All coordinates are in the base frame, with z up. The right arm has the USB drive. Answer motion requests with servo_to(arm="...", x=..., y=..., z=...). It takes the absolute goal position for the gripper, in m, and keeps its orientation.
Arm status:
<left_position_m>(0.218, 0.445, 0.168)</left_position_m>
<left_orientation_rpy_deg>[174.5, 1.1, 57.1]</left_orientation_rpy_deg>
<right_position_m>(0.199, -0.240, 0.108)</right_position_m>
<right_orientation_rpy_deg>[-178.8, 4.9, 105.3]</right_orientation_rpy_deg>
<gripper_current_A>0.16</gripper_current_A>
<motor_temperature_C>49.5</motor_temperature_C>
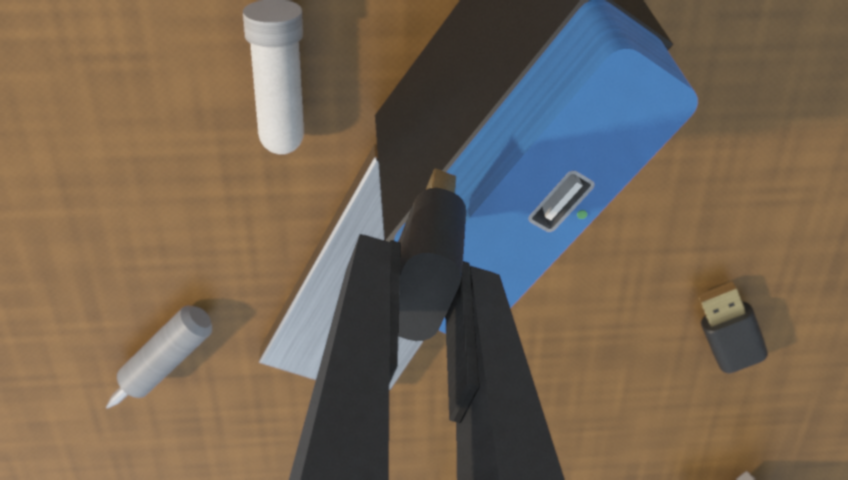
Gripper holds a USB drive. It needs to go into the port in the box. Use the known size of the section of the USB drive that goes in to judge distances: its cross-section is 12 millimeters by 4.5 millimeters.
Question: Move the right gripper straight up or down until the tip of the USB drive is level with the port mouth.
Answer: servo_to(arm="right", x=0.199, y=-0.240, z=0.107)
